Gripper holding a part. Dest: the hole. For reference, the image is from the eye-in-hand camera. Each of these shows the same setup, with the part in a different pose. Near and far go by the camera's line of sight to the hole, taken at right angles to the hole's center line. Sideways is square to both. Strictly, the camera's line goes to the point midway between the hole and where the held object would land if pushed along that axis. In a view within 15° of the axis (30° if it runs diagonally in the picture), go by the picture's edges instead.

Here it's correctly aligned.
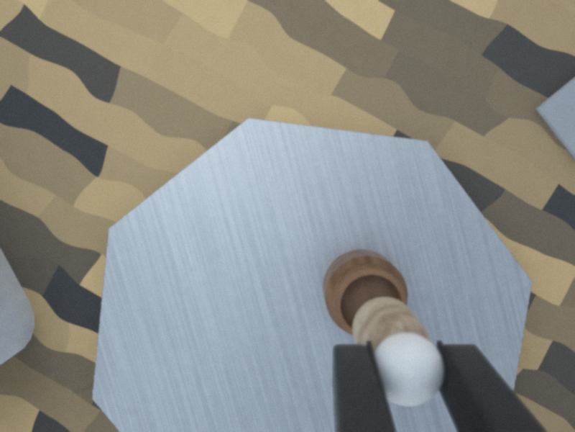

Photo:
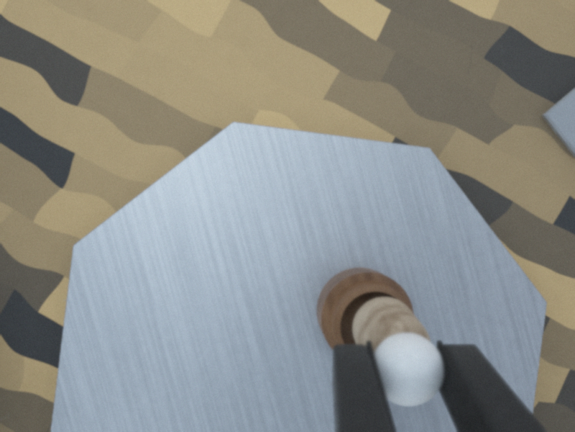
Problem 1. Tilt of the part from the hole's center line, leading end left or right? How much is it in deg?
right, 3°
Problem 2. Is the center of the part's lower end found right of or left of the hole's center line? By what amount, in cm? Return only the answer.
right, 0.17 cm
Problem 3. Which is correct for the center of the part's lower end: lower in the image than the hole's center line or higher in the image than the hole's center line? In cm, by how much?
higher, 0.01 cm
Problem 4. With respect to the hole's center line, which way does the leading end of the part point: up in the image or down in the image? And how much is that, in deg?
up, 5°
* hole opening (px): [375, 326]
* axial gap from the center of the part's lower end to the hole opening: 0.14 cm

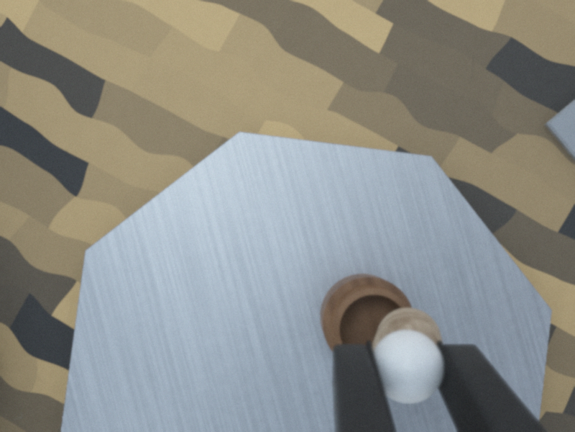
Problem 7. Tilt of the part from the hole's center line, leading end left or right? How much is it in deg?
right, 12°
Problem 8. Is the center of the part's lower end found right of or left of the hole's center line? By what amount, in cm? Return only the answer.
right, 0.73 cm
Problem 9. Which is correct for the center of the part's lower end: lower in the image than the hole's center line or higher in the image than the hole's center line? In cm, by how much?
lower, 0.16 cm
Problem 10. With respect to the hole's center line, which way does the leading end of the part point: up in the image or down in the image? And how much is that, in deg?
up, 1°
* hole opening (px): [374, 329]
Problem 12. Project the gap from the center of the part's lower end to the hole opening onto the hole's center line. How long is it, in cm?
Can't tell exactly when looking along the axis: about 0.00 to 0.60 cm. A side view would settle it.
